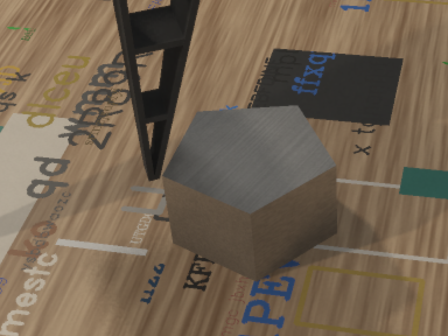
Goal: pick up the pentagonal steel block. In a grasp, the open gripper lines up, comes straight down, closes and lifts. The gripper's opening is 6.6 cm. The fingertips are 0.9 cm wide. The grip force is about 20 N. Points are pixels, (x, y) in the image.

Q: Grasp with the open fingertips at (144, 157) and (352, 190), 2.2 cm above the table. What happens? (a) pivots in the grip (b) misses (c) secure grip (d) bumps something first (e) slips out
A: c
